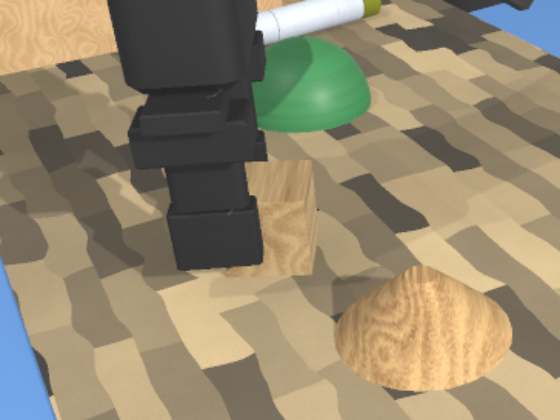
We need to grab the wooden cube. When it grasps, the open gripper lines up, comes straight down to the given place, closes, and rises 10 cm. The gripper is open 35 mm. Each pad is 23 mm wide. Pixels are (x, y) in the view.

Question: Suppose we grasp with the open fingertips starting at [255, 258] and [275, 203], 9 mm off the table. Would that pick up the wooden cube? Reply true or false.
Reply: true
